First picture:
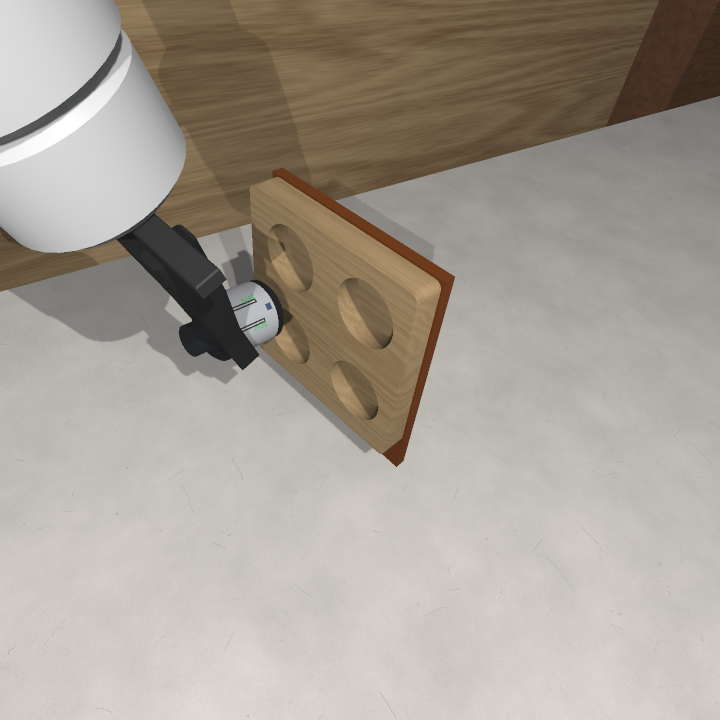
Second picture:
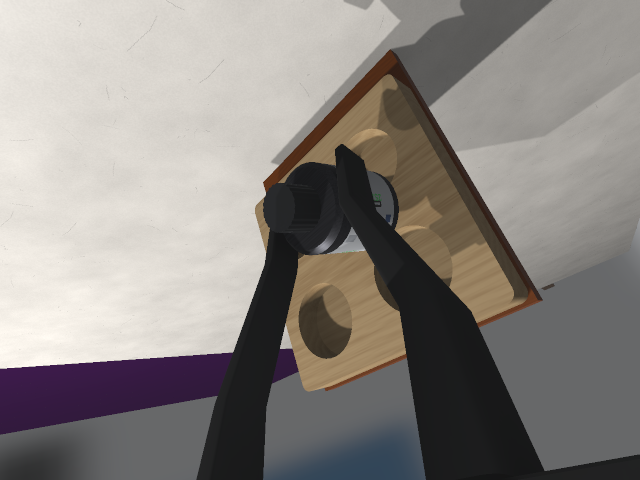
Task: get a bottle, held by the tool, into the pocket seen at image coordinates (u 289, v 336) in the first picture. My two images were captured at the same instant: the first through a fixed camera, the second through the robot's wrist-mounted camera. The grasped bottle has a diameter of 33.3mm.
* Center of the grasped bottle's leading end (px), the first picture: [265, 307]
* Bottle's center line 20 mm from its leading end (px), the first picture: [236, 320]
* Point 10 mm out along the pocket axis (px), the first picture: [276, 343]
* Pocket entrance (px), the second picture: [364, 167]
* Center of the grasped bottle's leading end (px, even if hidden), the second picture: [367, 211]
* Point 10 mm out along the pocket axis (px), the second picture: [350, 161]
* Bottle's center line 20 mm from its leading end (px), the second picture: [336, 210]
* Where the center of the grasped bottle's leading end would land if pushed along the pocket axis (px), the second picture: [388, 216]
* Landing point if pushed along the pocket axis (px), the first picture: [288, 296]
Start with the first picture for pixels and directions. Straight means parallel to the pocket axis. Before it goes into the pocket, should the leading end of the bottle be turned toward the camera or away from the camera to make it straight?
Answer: toward
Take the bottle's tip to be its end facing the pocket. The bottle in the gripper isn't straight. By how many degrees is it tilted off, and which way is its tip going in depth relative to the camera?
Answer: 7.6°, tip away from the camera
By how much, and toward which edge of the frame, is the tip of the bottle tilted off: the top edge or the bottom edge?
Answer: 2.1° toward the bottom edge
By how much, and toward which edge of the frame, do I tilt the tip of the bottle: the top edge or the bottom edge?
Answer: 2.1° toward the top edge
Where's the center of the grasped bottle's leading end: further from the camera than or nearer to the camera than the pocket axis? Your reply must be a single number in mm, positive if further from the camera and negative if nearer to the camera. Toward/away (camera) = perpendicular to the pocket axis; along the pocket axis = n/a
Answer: -21.9
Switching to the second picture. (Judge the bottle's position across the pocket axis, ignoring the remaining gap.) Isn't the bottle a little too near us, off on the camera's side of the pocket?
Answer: Yes
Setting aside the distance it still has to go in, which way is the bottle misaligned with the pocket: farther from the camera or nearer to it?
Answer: Nearer
